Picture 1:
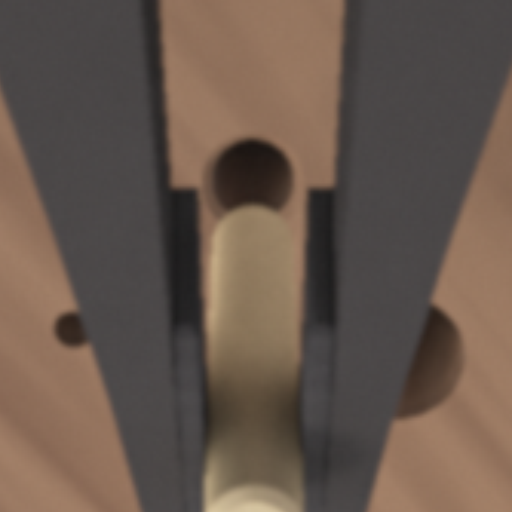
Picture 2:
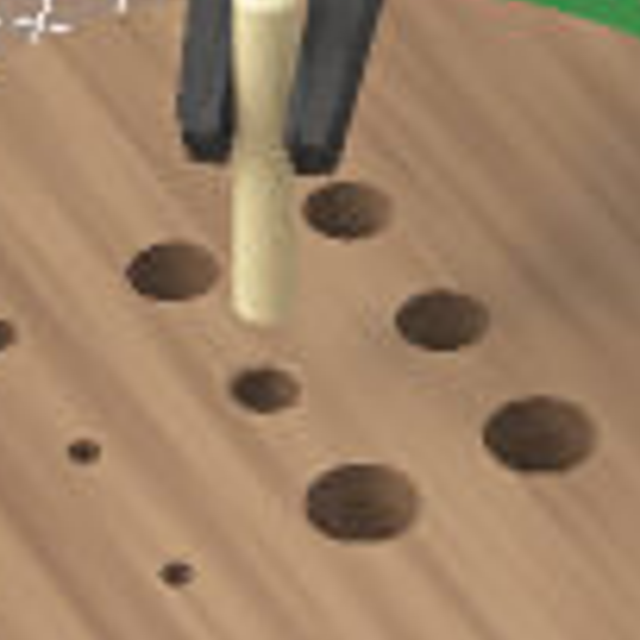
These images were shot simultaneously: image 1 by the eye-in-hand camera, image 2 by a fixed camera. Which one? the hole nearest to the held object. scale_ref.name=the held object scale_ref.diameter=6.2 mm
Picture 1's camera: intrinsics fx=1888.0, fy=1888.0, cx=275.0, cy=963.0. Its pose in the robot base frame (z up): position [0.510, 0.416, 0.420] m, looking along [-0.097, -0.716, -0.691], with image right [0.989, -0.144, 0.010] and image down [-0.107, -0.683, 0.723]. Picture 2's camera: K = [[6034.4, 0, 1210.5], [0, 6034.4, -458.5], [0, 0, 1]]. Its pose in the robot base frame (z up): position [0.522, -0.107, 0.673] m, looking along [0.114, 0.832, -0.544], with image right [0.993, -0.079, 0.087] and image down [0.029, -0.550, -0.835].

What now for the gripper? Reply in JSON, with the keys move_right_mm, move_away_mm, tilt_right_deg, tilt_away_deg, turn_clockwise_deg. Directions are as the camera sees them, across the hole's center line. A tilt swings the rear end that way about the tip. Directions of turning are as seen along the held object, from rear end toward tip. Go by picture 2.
{"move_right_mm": 0.0, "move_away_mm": 0.0, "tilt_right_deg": 0, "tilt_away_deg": 0, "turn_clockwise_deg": 0}
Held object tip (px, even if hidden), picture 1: (253, 241)
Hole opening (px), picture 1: (252, 184)
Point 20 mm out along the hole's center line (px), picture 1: (253, 304)
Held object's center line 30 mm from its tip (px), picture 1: (254, 451)
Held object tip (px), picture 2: (266, 308)
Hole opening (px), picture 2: (266, 385)
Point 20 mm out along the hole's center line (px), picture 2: (267, 228)
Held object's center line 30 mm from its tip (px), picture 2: (267, 66)
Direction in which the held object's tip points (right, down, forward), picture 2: [-0.09, 0.83, 0.54]
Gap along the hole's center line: 10 mm
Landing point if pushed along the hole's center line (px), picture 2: (266, 385)
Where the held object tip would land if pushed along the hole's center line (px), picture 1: (252, 184)
